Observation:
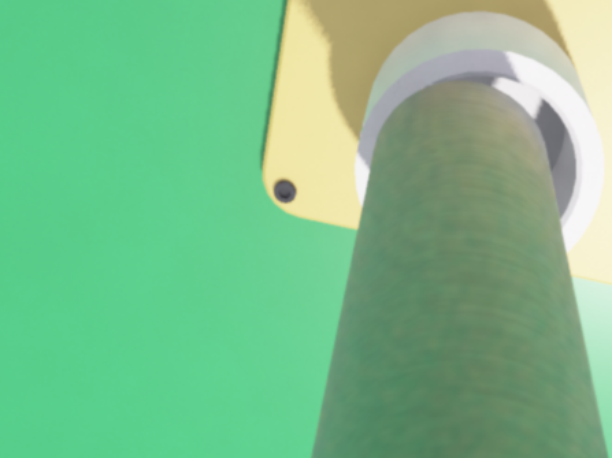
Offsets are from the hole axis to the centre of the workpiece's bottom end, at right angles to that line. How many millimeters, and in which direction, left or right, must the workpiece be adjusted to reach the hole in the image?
3.5 mm, right
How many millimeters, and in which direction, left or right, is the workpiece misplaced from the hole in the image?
3.5 mm, left
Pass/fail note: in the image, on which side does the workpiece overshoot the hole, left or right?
Left
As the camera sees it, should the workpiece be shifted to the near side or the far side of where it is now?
the far side
